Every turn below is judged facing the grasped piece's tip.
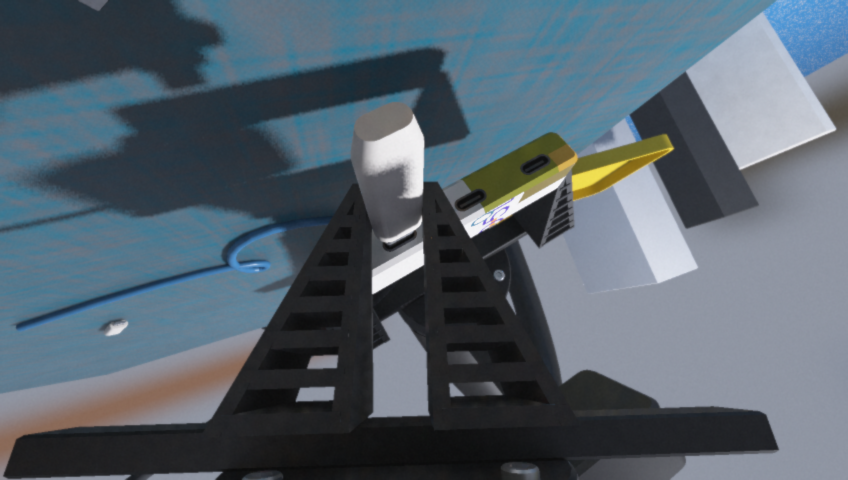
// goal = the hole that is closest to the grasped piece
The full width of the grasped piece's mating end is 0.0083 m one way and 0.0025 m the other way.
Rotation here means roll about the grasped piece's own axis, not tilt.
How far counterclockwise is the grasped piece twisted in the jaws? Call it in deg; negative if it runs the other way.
-29.3
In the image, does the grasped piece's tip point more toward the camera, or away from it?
Away
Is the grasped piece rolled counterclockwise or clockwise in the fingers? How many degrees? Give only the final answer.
Clockwise, 29.3°
